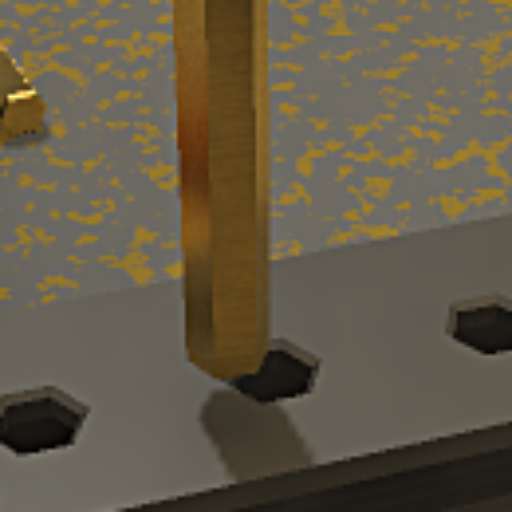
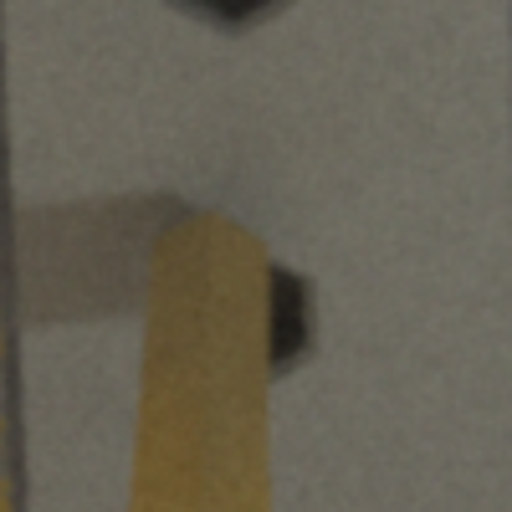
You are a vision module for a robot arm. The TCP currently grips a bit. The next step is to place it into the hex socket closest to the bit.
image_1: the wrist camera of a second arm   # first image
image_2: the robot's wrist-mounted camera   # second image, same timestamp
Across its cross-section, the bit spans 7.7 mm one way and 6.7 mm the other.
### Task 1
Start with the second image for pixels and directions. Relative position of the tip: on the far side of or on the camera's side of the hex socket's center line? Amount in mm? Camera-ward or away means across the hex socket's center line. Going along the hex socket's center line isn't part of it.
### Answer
4.6 mm to the camera's side

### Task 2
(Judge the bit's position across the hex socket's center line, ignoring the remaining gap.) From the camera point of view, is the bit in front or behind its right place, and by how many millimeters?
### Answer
In front, 4.6 mm

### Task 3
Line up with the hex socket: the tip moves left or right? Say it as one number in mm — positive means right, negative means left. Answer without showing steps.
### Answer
+2.3

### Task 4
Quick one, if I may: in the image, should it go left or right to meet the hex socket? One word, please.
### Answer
right

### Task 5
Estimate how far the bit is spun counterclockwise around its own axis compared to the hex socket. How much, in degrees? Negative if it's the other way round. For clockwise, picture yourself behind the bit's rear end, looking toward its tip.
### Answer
-5
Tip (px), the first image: (228, 357)
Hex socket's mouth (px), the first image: (271, 370)
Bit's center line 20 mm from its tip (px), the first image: (224, 173)
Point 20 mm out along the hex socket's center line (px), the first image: (271, 193)
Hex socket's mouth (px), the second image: (246, 320)
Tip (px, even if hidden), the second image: (209, 269)
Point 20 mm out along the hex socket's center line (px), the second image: (245, 441)
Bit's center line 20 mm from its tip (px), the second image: (204, 389)
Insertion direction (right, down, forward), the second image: [-0.07, -0.18, 0.98]
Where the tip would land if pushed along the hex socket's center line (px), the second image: (210, 246)
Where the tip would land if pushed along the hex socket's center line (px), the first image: (229, 393)
